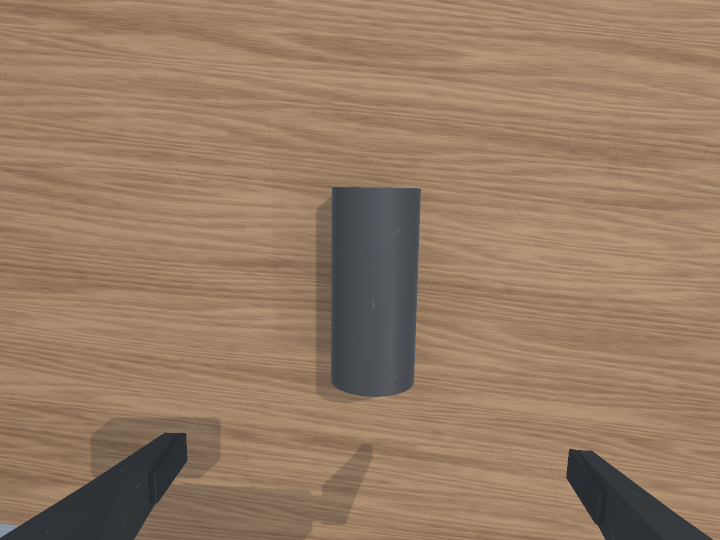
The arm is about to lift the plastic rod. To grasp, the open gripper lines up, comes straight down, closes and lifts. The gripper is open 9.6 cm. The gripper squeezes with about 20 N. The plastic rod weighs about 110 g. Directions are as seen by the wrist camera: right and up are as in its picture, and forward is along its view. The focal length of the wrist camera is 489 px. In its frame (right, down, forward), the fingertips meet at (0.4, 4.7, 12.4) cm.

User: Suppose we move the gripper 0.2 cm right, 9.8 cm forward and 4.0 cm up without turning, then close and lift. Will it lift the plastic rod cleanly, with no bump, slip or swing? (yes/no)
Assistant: no
